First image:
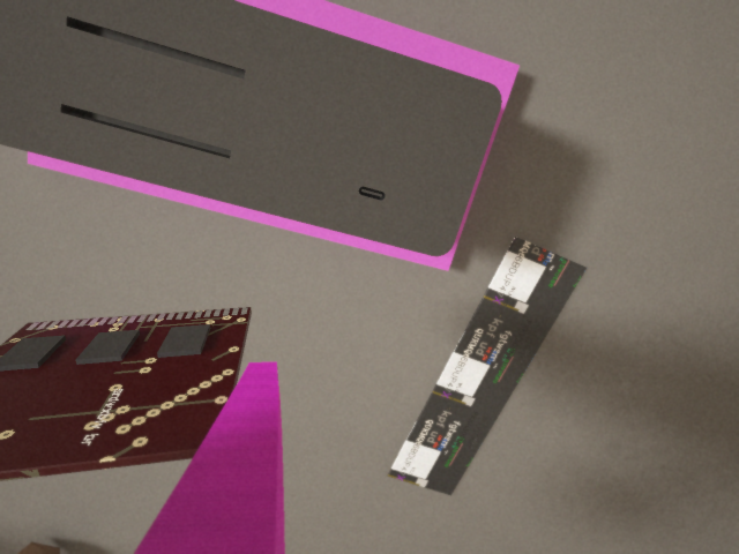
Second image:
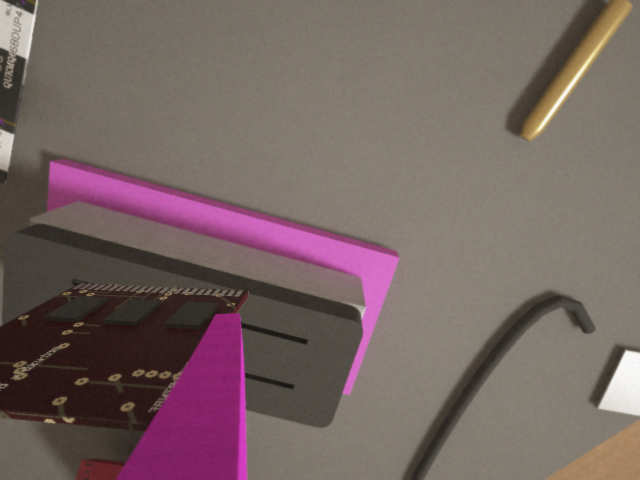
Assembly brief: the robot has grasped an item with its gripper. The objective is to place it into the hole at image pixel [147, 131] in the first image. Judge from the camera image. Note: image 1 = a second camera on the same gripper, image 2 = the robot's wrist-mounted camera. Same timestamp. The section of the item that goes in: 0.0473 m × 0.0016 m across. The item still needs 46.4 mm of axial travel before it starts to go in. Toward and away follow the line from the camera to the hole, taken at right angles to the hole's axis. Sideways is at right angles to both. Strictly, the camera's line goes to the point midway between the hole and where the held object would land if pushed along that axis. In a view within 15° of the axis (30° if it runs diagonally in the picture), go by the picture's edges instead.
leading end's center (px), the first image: [144, 317]
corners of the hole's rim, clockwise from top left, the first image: [61, 103], [231, 150], [229, 158], [60, 112]
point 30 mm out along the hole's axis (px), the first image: [94, 135]
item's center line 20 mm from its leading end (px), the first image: [111, 363]
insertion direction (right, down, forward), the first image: [-0.06, -0.33, 0.94]
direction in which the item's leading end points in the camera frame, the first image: [-0.16, -0.35, 0.92]
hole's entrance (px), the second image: [250, 327]
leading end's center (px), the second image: [162, 289]
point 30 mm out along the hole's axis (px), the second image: [232, 374]
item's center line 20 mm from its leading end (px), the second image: [115, 326]
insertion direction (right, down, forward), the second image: [0.02, -0.31, 0.95]
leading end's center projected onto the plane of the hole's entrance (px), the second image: [213, 236]
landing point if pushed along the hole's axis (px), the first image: [204, 257]
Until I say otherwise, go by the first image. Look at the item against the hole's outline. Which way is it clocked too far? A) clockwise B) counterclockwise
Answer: B
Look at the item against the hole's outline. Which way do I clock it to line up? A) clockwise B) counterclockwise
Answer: A
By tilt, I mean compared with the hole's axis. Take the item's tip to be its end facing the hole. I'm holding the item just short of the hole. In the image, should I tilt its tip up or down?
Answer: Down
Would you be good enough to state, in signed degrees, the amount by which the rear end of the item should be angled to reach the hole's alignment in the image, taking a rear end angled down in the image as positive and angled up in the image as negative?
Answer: -3.7°
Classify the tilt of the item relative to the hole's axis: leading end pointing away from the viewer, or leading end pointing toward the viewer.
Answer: away
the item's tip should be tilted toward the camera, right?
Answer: yes
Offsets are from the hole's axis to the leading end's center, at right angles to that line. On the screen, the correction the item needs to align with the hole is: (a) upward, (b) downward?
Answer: (a) upward
